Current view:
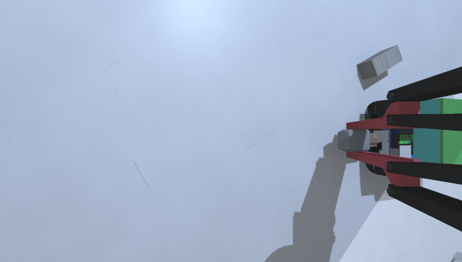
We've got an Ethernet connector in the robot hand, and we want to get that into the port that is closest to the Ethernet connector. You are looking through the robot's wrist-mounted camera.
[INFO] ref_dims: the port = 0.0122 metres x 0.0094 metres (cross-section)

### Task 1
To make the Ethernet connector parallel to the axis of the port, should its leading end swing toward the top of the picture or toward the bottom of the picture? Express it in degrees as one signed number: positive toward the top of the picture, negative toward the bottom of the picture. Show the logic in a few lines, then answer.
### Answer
Leading end at (373, 139)
30 mm back along its center line: (350, 140)
If it were straight, that would be at (347, 140)
The difference has a component of 0.2 px toward the bottom of the picture
At about 1.19 px/mm, that's 0.2 / 1.19 = 0.2 mm
Its back end leans asin(0.2 / 30) = 0° that way
Answer: 0
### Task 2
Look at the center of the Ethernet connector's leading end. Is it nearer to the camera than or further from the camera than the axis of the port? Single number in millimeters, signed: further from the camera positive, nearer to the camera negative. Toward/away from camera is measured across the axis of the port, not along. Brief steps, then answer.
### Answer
Leading end at (373, 139), port at (374, 145)
Gap along the axis ≈ 4.2 mm
Pushed straight in, it lands at (376, 139)
Its miss has a component of 2.4 px nearer to the camera
Scale that way ≈ 1.06 px/mm
Offset = 2.4 / 1.06 = 2.3 mm
Answer: -2.3
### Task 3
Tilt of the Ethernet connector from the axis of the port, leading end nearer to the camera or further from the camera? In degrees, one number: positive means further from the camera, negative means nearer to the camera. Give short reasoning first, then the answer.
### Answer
Leading end at (373, 139)
30 mm back along its center line: (350, 140)
If it were straight, that would be at (347, 140)
The difference has a component of 3.1 px nearer to the camera
At about 1.0 px/mm, that's 3.1 / 1.0 = 3.1 mm
Its back end leans asin(3.1 / 30) = 6° that way, so its leading end points further from the camera
Answer: 6
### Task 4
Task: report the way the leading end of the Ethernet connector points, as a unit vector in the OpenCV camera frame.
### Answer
[0.91, 0.00, 0.42]
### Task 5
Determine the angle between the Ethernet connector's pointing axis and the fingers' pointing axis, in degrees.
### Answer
65°
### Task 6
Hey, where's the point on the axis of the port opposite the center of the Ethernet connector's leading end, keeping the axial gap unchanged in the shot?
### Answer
(371, 145)
